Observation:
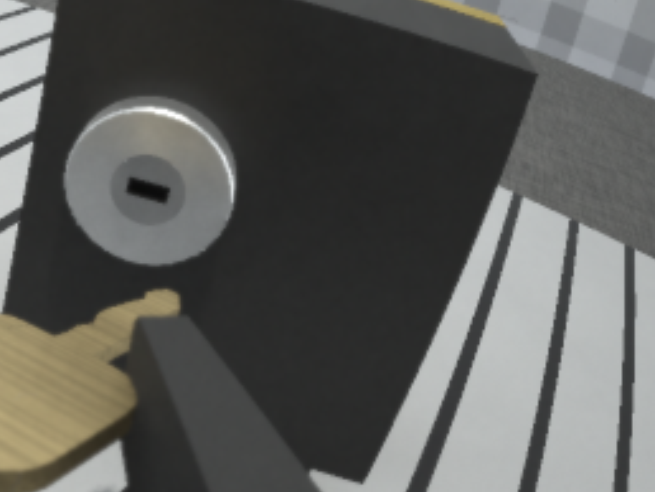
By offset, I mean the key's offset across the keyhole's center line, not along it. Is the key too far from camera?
Yes
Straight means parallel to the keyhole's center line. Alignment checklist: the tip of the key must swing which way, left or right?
left
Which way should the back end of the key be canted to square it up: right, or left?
It should be canted right.
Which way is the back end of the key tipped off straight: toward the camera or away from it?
The back end is tipped toward the camera.
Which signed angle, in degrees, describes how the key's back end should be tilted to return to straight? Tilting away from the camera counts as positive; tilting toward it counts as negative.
+2°
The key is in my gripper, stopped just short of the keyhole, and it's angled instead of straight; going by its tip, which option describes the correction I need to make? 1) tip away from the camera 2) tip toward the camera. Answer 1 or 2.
2
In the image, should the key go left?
Yes
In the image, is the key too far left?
No
